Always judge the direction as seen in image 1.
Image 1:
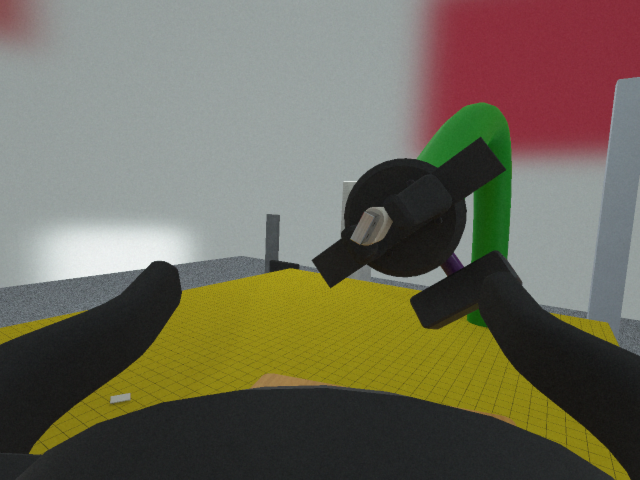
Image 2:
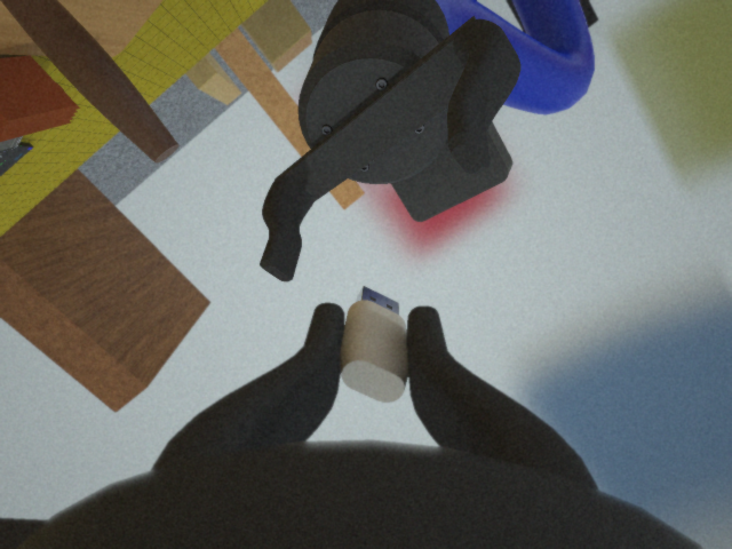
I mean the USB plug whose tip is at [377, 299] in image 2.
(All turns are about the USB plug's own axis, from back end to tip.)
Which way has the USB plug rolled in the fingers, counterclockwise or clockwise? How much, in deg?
Counterclockwise, 26.6°

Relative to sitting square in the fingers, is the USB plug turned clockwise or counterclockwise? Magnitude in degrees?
Counterclockwise, 26.6°
